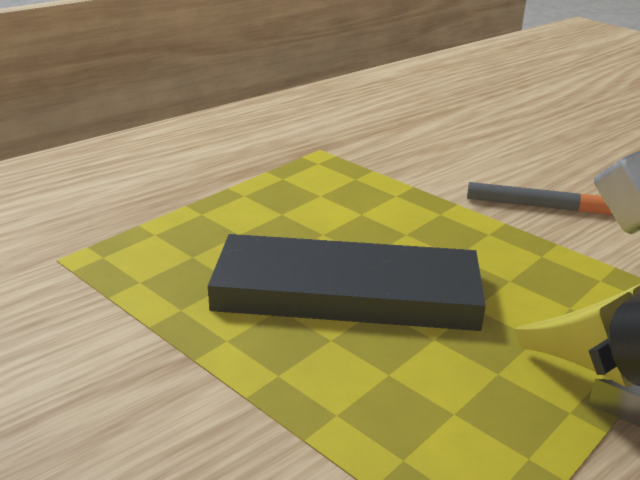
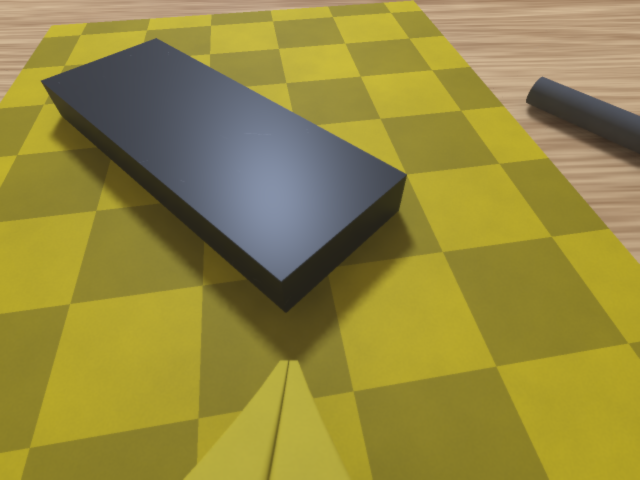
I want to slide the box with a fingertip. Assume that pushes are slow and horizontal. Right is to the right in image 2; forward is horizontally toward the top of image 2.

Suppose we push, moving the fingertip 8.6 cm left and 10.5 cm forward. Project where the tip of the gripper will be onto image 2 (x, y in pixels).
(123, 159)

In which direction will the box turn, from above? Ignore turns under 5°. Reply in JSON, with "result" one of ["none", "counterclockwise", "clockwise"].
{"result": "none"}
